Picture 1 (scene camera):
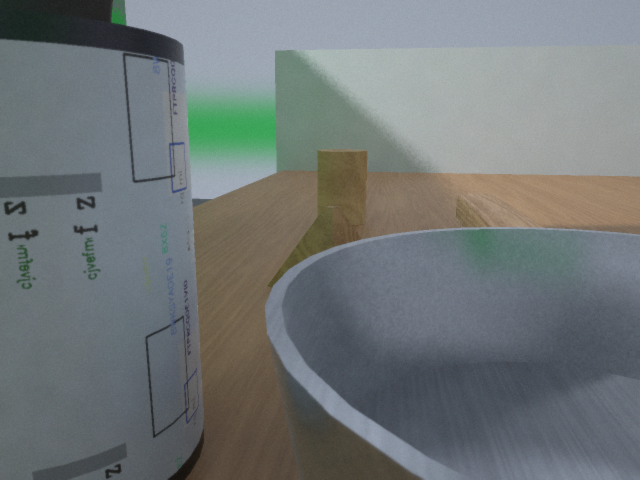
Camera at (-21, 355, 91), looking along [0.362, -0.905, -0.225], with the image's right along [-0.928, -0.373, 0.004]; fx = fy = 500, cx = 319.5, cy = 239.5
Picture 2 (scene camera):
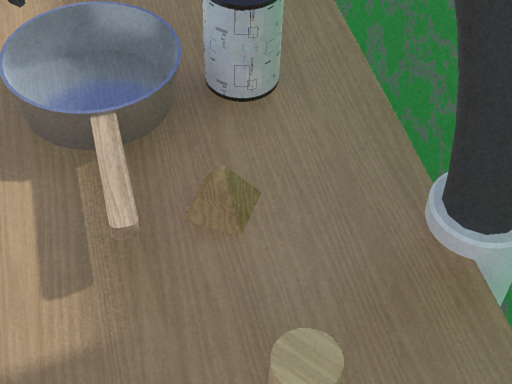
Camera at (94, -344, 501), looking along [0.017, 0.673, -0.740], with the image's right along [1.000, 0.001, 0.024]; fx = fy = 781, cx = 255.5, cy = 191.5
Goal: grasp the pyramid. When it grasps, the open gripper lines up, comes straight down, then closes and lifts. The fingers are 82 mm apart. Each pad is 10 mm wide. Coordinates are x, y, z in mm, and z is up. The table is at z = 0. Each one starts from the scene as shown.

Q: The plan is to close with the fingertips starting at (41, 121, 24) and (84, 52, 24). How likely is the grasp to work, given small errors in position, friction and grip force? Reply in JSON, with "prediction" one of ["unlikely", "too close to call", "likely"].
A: {"prediction": "unlikely"}

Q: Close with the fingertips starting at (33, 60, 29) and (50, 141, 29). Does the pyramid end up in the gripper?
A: No.
